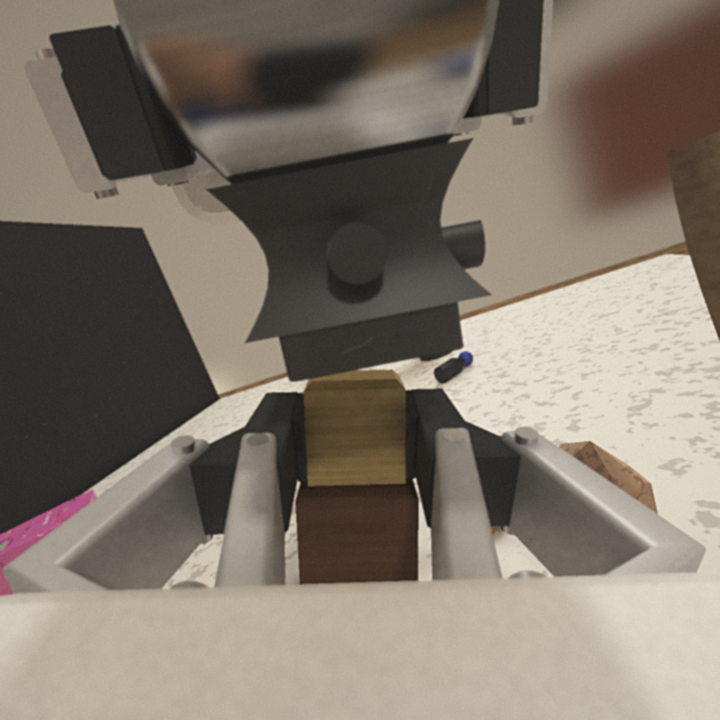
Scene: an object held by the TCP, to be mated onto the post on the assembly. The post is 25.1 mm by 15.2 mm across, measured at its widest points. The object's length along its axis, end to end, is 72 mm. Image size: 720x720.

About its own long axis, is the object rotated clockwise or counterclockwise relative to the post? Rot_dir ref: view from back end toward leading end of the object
Counterclockwise
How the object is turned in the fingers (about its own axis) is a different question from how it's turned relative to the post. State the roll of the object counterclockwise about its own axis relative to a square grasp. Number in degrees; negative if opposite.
-3
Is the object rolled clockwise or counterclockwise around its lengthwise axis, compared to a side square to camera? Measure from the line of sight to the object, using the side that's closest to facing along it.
Counterclockwise
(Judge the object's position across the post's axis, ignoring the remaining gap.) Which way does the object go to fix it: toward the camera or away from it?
Away from the camera, 27.2 mm.
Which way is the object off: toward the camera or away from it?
Toward the camera, 27.2 mm.
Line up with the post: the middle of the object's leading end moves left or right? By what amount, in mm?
Left, 4.2 mm
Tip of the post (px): (354,374)
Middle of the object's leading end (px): (372,354)
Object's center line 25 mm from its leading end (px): (347,221)
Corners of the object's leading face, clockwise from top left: (299,358), (438,331), (466,349), (287,384)
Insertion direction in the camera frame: [0.02, 0.98, 0.20]
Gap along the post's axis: 10.4 mm
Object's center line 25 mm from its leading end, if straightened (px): (370,219)
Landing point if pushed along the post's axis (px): (373,405)
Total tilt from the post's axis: 10°
